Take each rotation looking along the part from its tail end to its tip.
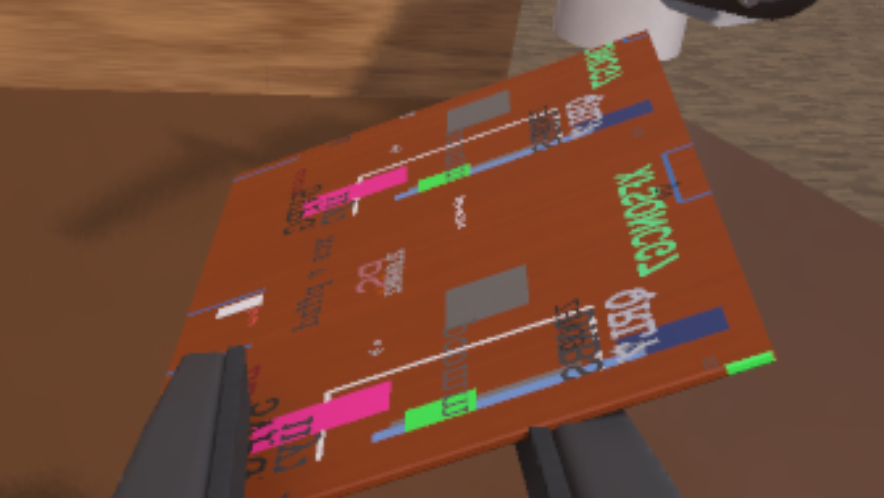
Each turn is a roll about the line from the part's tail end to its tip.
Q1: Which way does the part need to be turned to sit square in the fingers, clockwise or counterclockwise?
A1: Clockwise

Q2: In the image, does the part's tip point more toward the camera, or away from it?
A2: Away
